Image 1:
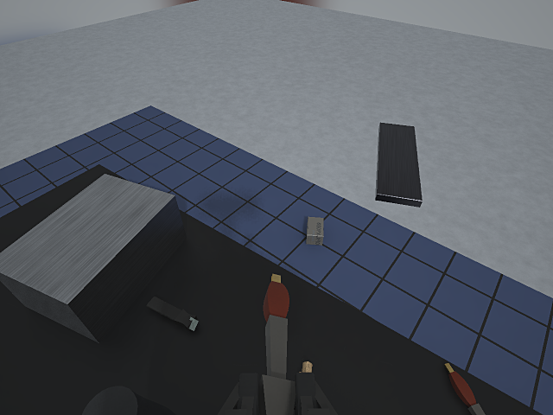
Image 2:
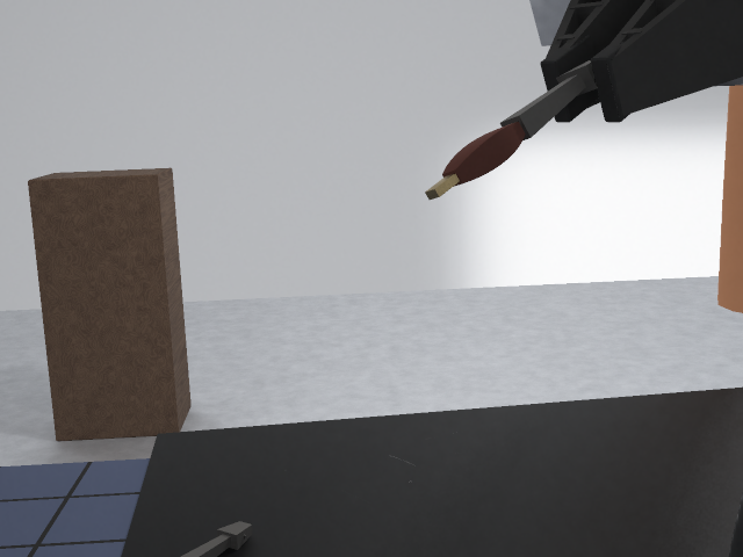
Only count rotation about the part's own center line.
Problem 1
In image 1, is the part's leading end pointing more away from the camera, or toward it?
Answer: Away

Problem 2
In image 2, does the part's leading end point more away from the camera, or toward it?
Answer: Toward

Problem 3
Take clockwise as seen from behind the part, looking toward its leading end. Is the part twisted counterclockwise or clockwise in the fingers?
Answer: Clockwise
